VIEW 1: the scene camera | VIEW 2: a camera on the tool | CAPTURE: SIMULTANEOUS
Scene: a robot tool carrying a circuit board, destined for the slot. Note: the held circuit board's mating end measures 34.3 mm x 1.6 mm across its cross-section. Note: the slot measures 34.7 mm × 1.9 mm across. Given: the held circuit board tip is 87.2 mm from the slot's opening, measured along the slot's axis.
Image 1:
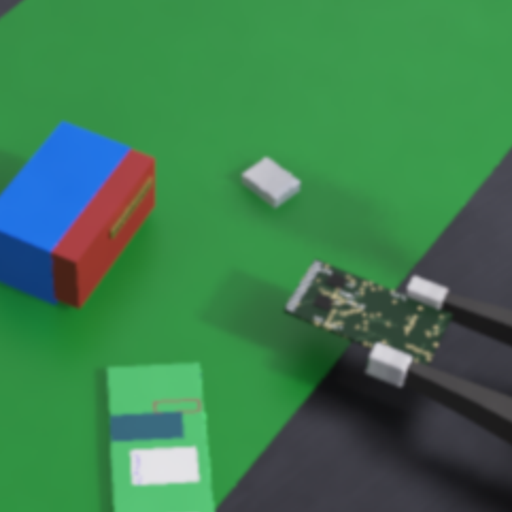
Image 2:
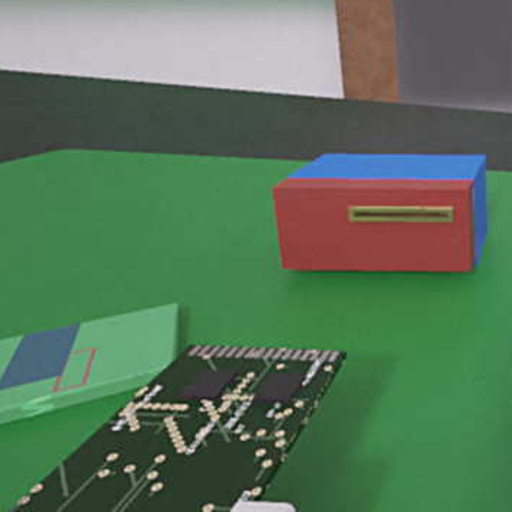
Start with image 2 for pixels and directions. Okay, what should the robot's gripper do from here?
Twist the circuit board 2° counterclockwise, as seen from its rear end. Shift the circuit board 5.3 mm right. Then slide it straight in.
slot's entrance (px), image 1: (132, 208)
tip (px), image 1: (299, 285)
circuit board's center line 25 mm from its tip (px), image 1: (351, 306)
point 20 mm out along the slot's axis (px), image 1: (170, 223)
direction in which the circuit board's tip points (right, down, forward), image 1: [-0.89, -0.36, 0.28]
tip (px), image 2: (269, 350)
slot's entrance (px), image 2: (400, 215)
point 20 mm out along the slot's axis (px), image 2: (384, 235)
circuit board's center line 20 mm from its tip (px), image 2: (216, 413)
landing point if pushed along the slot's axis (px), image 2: (386, 214)
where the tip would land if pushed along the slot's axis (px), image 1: (127, 215)
